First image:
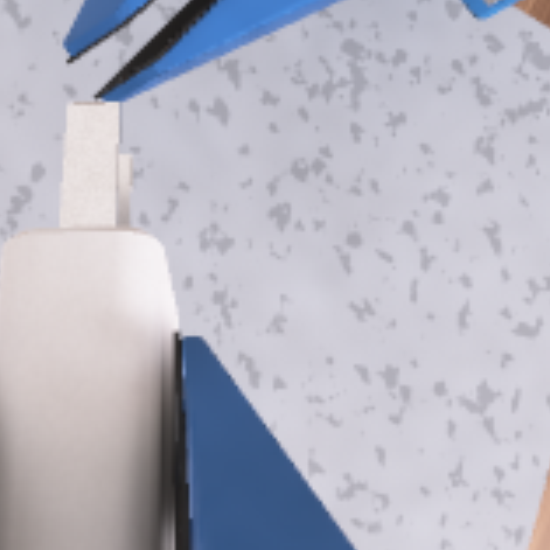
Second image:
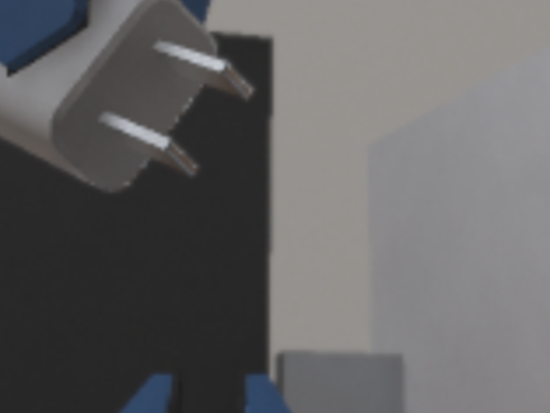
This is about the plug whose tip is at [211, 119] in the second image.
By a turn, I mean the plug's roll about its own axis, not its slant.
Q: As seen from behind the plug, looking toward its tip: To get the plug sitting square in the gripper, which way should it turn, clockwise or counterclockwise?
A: clockwise
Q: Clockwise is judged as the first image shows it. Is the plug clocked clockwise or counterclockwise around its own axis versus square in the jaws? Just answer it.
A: counterclockwise
